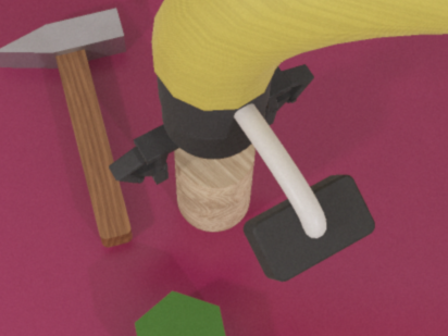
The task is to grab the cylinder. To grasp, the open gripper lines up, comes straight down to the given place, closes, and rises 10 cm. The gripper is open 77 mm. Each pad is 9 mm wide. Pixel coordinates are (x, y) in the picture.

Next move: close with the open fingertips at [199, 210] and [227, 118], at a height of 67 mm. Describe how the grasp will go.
It's held firmly, and lifts cleanly.
